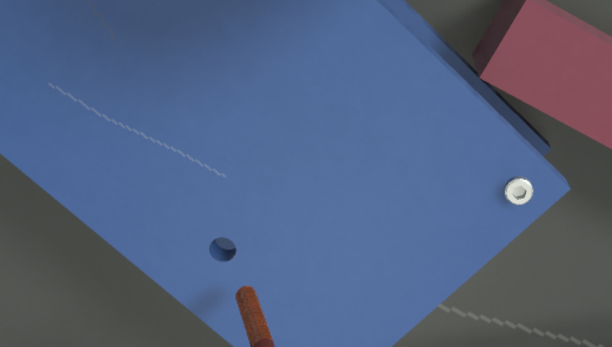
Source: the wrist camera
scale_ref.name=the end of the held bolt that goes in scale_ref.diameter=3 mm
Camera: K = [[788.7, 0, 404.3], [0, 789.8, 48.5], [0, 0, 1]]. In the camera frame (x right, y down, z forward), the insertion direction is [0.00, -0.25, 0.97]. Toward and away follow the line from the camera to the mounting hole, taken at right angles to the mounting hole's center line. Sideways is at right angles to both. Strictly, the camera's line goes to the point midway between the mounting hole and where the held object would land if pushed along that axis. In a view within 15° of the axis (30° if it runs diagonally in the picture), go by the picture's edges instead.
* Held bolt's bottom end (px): (245, 294)
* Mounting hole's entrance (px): (222, 249)
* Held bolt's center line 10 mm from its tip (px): (258, 333)
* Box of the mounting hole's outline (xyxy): [209, 237, 236, 261]
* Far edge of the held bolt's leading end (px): (242, 303)
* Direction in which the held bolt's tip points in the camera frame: [-0.36, -0.24, 0.90]
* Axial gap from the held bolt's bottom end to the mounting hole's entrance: 5.4 mm
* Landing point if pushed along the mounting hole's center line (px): (252, 274)
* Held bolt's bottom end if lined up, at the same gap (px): (214, 268)
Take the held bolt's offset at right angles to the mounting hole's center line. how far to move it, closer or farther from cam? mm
closer, 2.2 mm
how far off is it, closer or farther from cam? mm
farther, 2.2 mm
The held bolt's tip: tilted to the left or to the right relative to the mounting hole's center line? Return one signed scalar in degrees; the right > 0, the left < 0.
-20
